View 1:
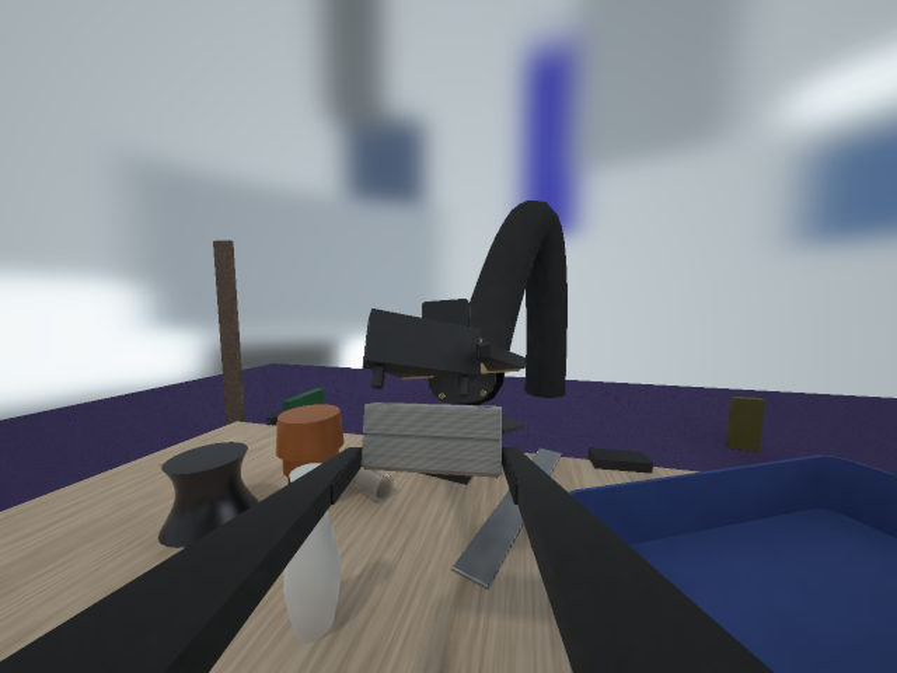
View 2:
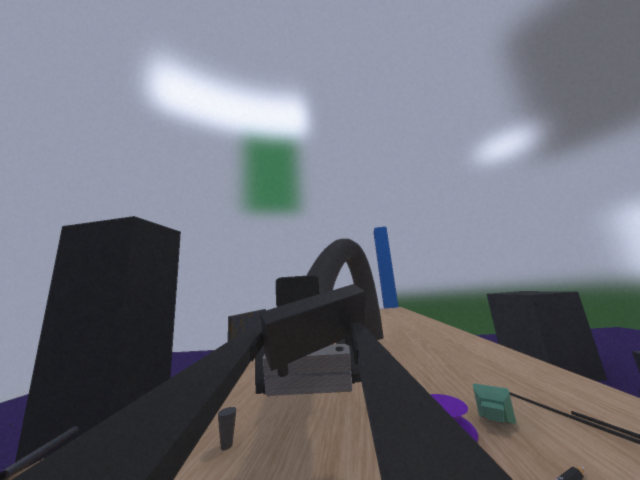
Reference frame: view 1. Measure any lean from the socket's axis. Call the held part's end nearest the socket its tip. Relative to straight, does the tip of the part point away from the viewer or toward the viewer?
toward

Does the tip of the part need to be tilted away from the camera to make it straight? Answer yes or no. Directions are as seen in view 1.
yes

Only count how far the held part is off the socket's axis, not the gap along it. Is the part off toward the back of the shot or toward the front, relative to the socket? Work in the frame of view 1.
Toward the back

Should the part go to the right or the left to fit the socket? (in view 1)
It should go to the right.

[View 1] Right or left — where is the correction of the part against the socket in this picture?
Right
